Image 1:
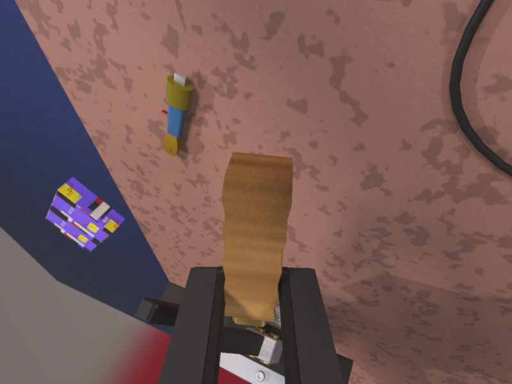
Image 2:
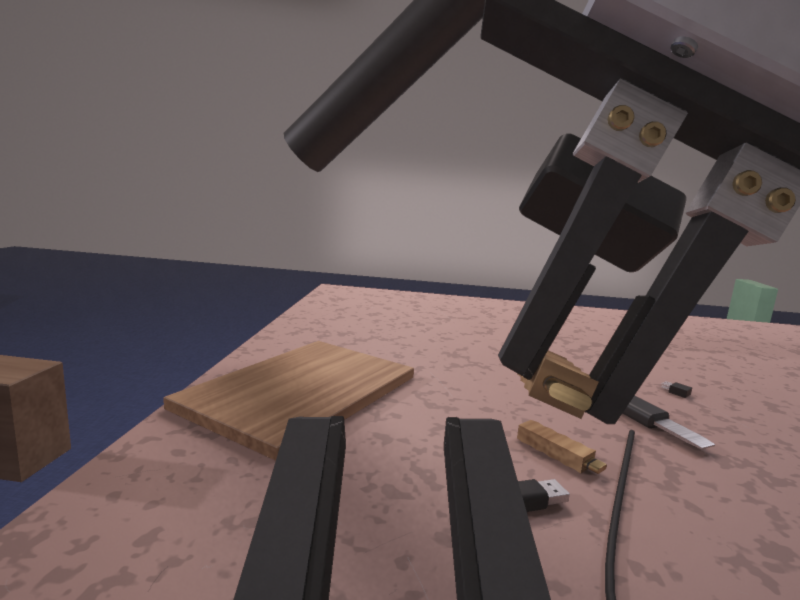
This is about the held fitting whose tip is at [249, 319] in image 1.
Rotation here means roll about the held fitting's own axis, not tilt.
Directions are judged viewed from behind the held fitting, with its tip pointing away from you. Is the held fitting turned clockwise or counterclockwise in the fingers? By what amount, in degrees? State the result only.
6.2° clockwise
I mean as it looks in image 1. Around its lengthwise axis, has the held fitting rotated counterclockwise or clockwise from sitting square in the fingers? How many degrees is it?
6.2° clockwise
